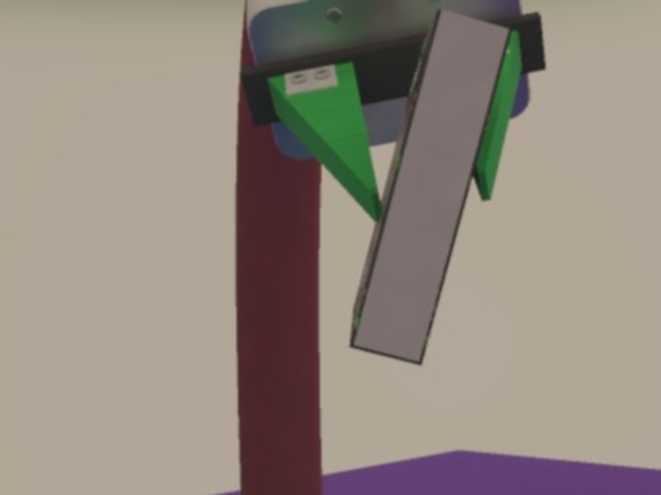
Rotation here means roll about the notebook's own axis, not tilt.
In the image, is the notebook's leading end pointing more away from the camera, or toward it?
Toward
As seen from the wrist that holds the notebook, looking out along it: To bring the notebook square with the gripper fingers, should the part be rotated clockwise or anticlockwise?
Clockwise
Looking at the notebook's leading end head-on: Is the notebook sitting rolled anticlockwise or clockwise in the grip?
Clockwise
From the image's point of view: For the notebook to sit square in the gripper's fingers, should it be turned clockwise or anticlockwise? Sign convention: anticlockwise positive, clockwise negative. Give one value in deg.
26
